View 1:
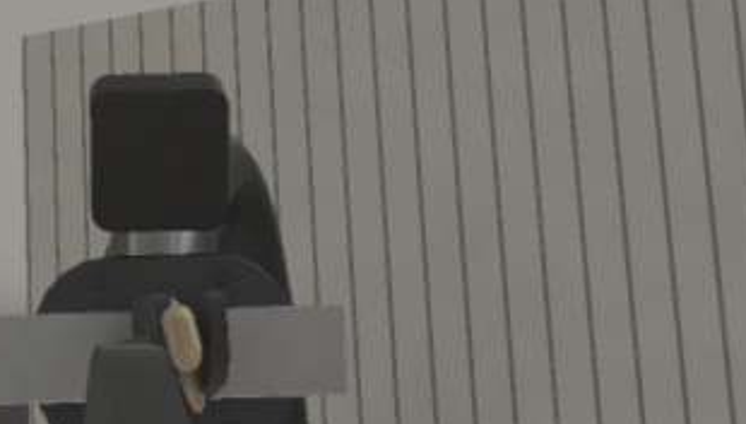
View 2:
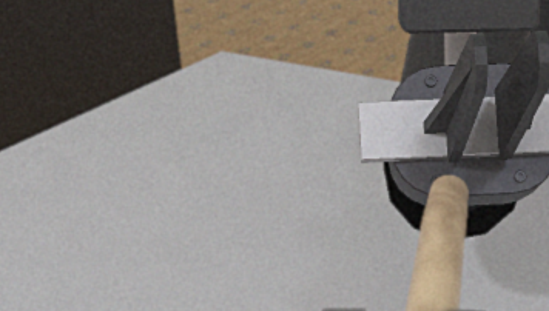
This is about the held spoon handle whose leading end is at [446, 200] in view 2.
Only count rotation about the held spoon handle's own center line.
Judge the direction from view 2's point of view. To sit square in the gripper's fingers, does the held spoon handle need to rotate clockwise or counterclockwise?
counterclockwise
